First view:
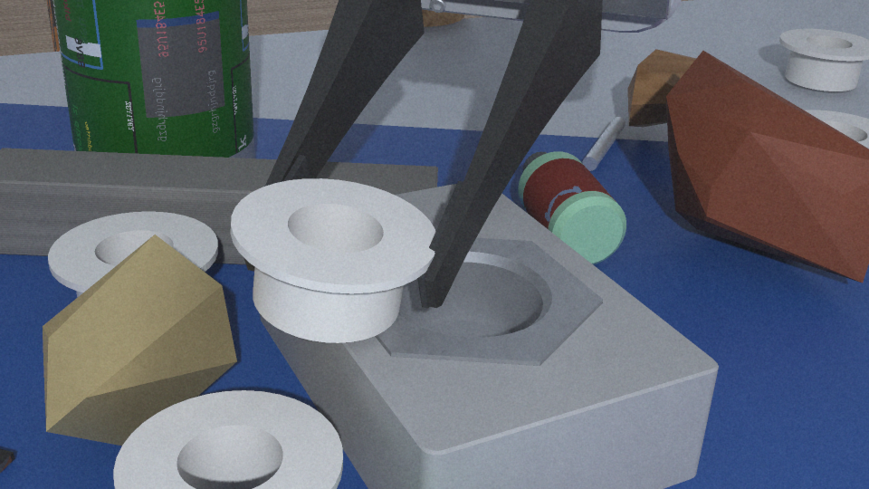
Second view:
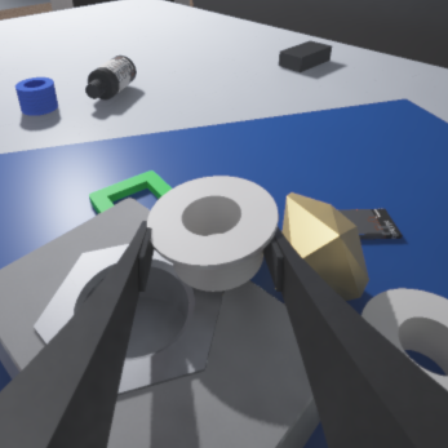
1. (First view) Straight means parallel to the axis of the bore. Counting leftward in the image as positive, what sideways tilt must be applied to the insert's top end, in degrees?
7°

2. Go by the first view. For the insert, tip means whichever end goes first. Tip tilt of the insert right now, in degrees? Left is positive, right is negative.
+7°

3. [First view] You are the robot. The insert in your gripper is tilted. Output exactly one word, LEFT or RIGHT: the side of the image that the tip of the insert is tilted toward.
LEFT

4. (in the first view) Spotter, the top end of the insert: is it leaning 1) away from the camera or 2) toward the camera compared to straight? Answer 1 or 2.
2

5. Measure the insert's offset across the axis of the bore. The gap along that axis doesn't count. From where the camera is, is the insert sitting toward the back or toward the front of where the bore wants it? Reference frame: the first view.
front

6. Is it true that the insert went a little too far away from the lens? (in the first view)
No

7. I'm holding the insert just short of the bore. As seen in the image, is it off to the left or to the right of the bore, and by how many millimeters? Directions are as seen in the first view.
To the left, 31.6 mm

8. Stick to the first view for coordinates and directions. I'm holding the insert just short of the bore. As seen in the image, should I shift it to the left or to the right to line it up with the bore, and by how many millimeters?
To the right, 31.6 mm

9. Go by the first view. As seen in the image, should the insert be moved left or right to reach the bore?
Right
